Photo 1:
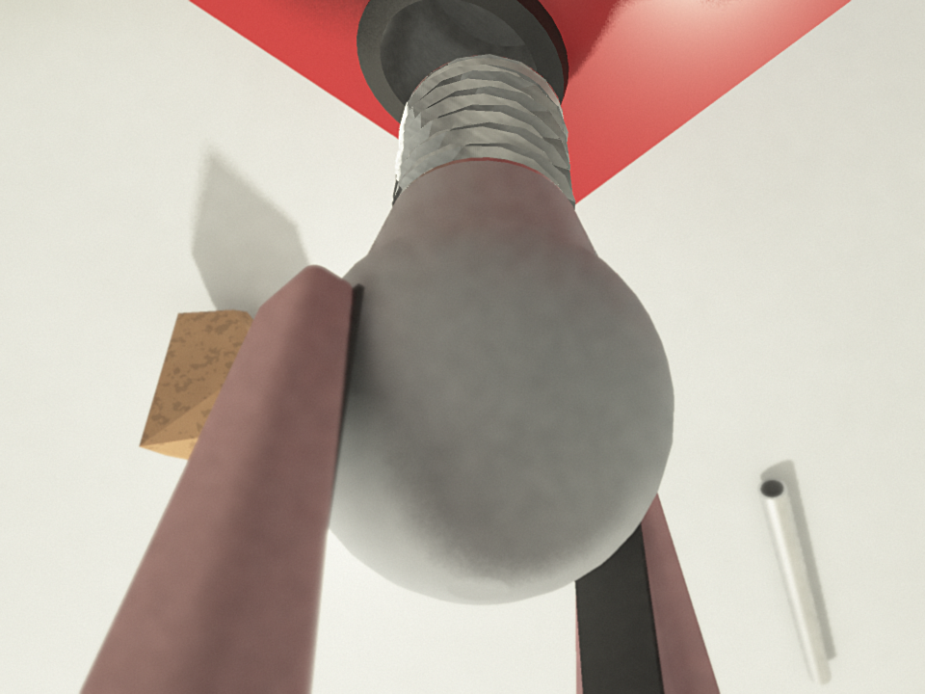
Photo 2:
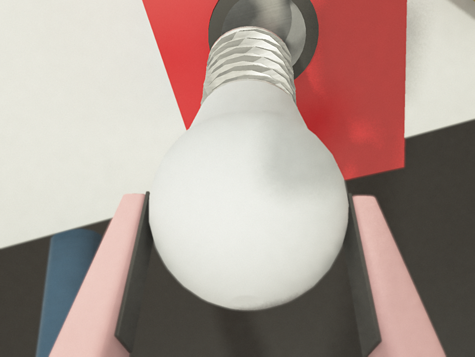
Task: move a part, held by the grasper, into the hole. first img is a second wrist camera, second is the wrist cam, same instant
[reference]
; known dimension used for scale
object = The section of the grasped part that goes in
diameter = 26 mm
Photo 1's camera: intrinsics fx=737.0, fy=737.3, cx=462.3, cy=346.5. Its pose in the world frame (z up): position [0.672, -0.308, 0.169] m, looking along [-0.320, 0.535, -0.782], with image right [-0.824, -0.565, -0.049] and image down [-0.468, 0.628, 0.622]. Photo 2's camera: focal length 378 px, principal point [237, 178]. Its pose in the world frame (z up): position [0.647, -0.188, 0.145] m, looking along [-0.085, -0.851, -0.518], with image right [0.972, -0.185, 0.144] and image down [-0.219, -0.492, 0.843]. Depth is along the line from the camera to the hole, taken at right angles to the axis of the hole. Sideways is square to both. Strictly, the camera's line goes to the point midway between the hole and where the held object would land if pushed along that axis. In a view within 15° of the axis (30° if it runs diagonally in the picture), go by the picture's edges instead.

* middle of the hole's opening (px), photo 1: [458, 74]
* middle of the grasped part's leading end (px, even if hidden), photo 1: [483, 127]
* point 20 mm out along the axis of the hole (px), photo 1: [419, 160]
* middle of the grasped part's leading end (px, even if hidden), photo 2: [249, 63]
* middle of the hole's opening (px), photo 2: [263, 38]
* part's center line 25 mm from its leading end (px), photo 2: [248, 119]
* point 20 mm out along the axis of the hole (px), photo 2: [271, 55]
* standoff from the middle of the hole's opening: 10.3 mm
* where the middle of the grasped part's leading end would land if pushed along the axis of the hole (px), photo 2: [246, 54]
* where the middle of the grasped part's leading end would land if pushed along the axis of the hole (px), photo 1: [500, 83]
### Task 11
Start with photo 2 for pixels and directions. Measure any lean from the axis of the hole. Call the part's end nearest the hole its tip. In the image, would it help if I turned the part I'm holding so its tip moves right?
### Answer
No
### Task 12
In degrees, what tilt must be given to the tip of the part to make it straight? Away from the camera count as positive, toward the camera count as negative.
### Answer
+15°
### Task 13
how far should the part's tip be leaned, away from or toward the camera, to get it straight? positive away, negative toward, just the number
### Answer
+15°
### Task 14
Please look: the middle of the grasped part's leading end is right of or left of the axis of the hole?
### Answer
left
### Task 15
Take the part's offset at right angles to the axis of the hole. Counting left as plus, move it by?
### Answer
-6.8 mm
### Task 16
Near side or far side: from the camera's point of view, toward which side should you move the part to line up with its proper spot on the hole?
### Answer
Near side
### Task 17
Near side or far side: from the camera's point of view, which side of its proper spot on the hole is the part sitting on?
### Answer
Far side
